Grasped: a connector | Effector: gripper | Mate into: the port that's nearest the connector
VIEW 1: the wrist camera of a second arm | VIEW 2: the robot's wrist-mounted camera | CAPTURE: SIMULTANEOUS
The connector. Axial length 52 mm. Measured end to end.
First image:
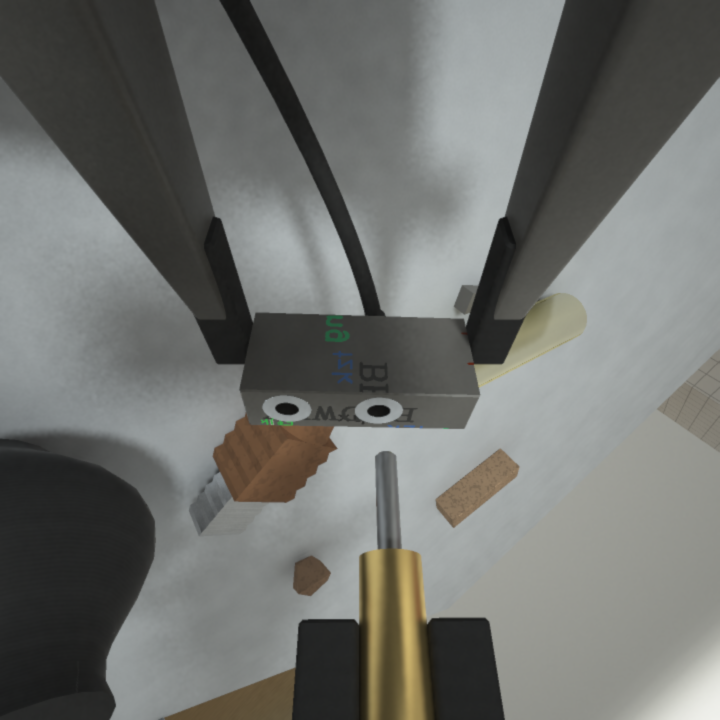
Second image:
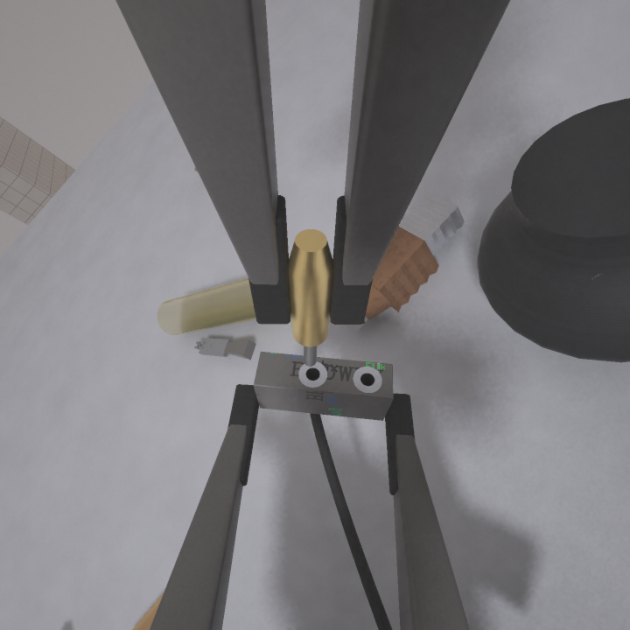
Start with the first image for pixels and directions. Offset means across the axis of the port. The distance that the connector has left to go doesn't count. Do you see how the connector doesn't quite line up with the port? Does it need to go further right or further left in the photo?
It needs to go further left.
